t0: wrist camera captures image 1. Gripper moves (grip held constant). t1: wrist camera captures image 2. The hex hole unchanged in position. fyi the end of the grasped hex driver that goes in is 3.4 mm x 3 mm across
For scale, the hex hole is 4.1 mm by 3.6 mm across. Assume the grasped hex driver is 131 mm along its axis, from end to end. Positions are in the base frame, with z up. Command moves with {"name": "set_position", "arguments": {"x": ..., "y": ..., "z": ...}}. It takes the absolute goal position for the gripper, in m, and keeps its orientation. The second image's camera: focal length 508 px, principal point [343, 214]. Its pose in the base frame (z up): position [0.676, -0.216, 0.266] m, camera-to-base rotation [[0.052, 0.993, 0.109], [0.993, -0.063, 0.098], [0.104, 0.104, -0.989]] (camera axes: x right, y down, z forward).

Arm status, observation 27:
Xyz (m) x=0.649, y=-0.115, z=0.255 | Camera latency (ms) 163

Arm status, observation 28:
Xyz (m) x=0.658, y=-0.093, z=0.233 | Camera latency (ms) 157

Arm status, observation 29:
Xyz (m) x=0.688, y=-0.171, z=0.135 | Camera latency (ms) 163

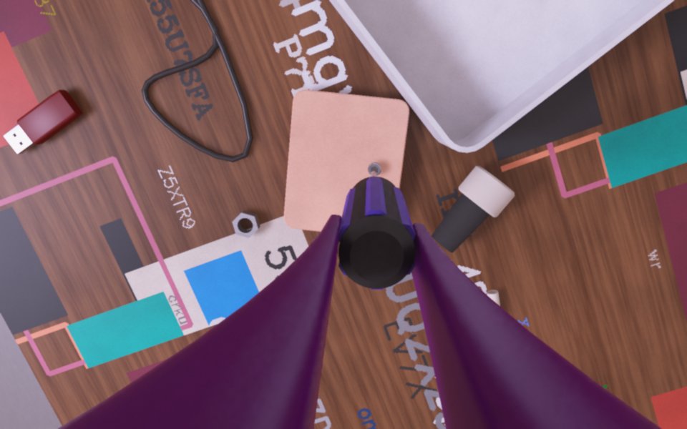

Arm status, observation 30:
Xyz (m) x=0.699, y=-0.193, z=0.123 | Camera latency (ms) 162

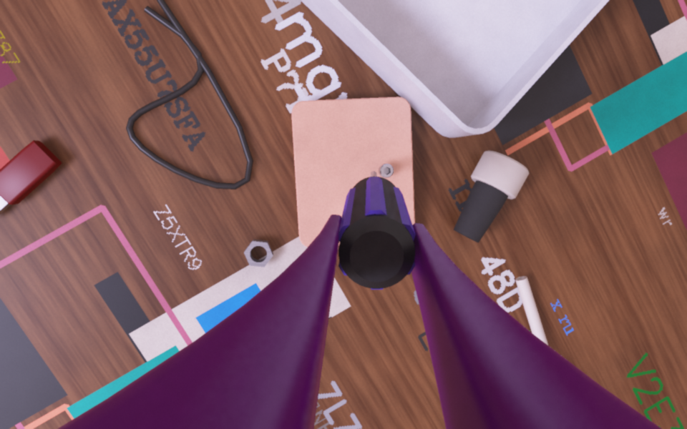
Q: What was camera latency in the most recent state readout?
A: 162 ms
